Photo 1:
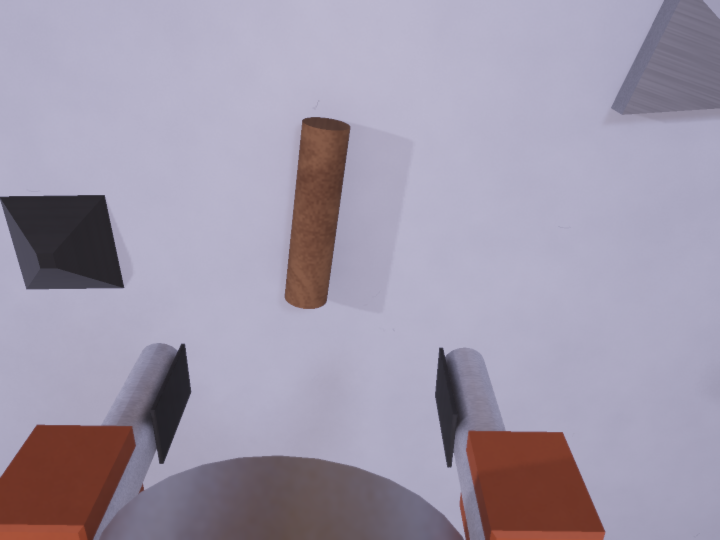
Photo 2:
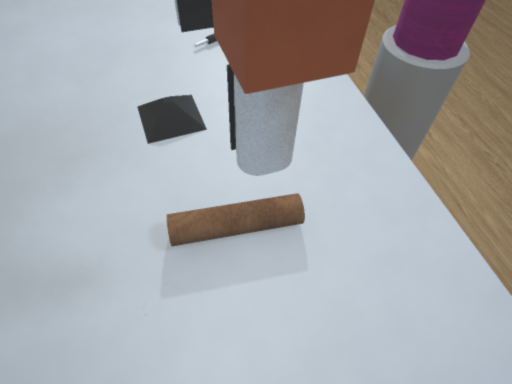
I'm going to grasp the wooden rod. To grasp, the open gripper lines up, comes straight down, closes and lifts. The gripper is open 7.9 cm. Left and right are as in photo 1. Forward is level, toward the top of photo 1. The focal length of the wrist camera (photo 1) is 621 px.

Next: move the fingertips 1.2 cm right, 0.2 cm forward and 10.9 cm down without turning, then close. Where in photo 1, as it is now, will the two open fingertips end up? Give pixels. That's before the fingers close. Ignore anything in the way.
[270, 228] and [437, 231]

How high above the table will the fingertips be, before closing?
2.1 cm

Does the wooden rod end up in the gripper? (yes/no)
no

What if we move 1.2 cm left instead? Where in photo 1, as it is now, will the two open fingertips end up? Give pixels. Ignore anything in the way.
[150, 368] and [399, 371]

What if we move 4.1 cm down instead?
[215, 303] and [424, 306]

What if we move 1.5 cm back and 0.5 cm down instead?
[197, 397] and [432, 400]

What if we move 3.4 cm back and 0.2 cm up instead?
[199, 453] and [431, 457]
